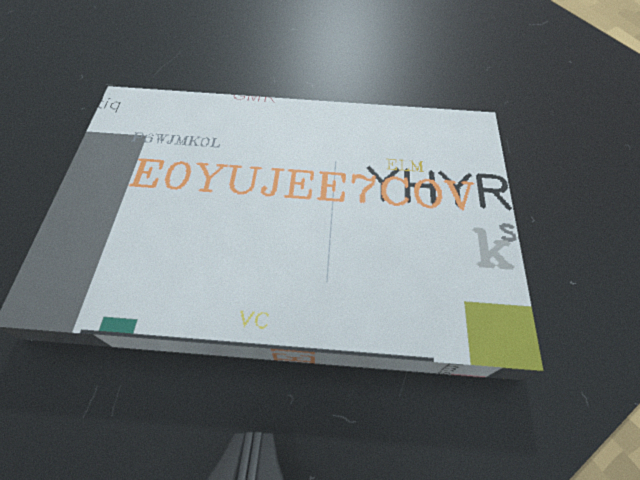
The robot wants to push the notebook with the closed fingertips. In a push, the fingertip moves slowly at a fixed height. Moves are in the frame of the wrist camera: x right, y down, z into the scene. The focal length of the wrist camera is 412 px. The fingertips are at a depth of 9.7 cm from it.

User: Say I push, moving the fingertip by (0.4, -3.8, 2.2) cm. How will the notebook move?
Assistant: It slides along with almost no turn.

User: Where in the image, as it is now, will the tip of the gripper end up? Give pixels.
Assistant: (280, 283)

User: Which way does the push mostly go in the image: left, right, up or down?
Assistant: up

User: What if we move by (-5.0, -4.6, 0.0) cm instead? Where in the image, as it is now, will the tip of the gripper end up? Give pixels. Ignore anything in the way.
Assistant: (45, 260)
